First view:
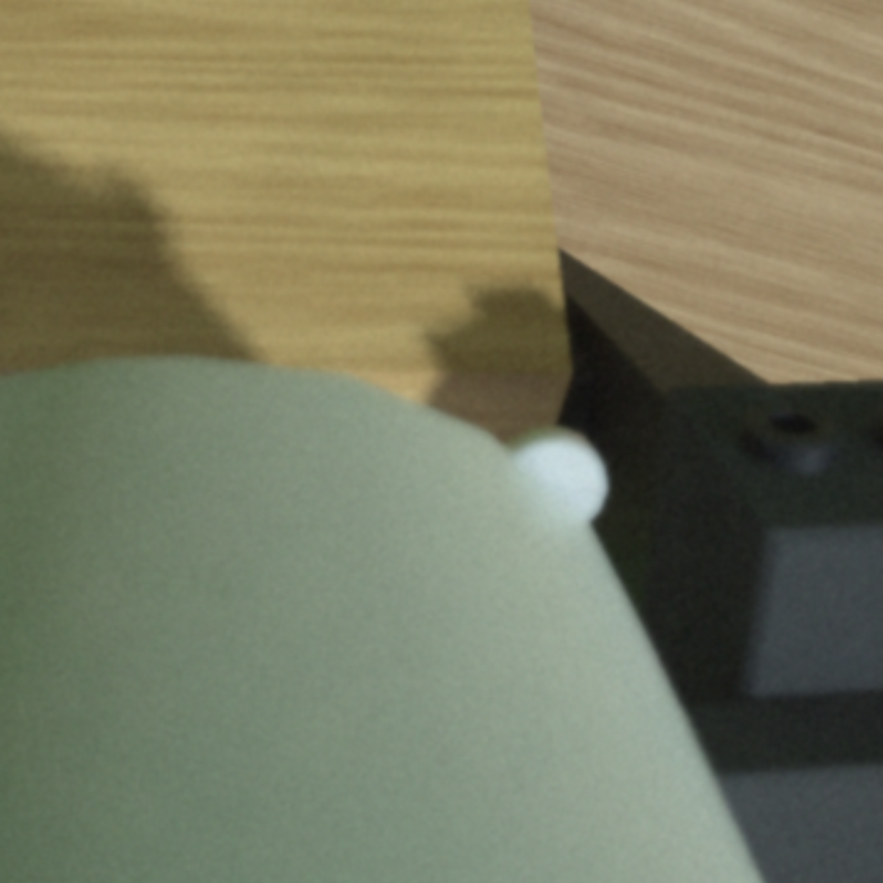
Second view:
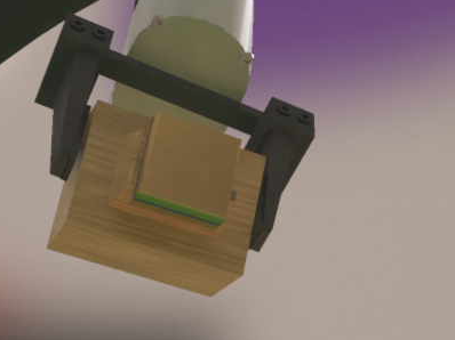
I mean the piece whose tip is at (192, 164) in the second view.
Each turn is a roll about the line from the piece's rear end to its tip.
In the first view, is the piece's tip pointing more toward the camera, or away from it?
Away
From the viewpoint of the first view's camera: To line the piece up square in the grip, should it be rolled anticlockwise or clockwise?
Anticlockwise
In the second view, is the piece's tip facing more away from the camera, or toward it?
Toward
